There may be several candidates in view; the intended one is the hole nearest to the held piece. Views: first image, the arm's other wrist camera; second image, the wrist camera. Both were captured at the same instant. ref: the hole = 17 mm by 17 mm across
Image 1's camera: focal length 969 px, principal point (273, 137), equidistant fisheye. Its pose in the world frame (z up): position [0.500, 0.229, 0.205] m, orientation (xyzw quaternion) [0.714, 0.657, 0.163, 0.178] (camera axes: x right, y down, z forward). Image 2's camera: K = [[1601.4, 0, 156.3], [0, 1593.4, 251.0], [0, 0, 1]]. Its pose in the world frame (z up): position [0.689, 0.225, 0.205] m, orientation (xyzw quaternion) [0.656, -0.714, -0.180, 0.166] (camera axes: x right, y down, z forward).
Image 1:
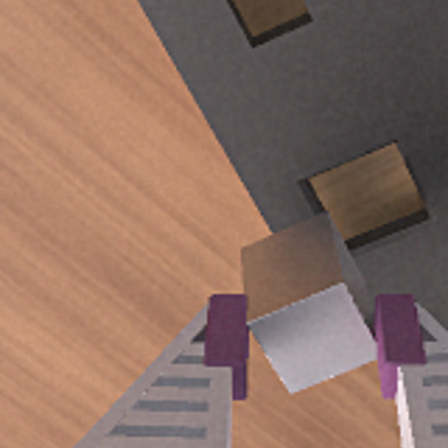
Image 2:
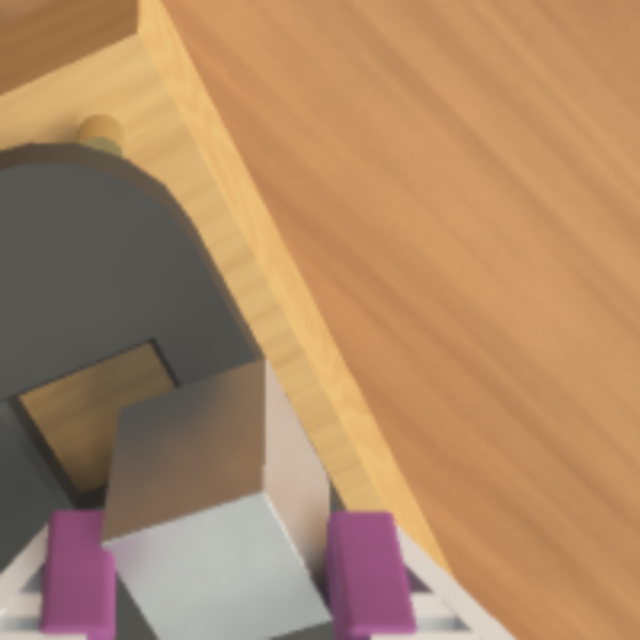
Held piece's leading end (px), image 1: (303, 264)
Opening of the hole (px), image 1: (369, 203)
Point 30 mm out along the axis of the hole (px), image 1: (385, 309)
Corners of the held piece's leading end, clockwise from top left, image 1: (240, 248), (327, 209), (364, 280), (280, 315)
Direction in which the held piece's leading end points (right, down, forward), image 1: [-0.07, -0.44, 0.90]
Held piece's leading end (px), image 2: (225, 442)
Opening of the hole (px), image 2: (112, 437)
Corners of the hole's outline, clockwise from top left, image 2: (5, 406), (149, 347), (217, 466), (78, 521)
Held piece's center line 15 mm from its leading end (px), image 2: (220, 539)
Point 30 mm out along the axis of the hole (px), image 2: (105, 626)
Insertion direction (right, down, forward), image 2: [0.00, -0.47, 0.88]
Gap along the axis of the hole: 9.7 mm
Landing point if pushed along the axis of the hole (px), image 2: (221, 389)
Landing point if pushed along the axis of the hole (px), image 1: (302, 232)
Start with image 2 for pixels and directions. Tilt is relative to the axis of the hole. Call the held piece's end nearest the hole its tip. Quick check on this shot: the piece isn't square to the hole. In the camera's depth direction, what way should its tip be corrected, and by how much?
Away from the camera, 2°
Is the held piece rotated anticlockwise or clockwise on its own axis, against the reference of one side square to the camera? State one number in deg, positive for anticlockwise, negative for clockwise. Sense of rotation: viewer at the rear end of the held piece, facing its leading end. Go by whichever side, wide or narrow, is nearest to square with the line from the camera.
26
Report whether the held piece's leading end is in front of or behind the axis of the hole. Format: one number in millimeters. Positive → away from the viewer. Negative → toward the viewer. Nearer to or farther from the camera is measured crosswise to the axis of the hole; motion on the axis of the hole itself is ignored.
-6.0
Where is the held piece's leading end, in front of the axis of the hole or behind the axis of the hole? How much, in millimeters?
In front, 6.0 mm
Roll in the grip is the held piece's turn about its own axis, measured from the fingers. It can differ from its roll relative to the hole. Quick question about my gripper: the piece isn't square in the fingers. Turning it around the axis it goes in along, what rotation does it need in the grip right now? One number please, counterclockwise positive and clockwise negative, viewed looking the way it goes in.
-25°
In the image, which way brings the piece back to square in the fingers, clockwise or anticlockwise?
clockwise
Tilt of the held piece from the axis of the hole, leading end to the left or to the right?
Right
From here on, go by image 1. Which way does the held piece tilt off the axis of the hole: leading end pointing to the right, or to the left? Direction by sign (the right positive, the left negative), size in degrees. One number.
-4
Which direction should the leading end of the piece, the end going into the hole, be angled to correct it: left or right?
right
